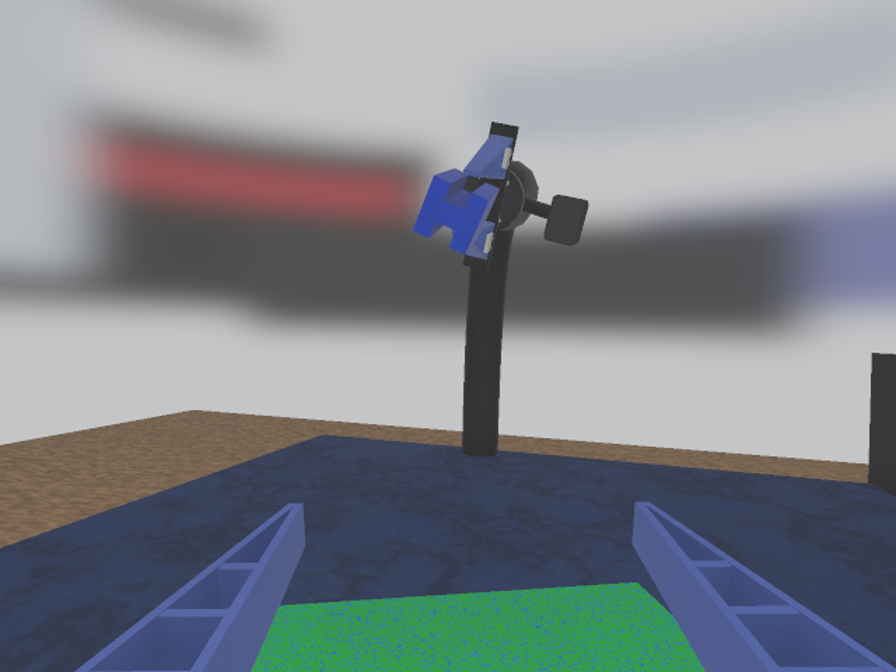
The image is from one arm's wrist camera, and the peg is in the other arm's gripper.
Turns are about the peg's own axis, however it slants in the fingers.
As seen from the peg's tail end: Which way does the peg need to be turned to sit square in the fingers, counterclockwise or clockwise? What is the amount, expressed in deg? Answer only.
Clockwise, 13°
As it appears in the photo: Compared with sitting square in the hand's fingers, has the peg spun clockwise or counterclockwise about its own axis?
Clockwise
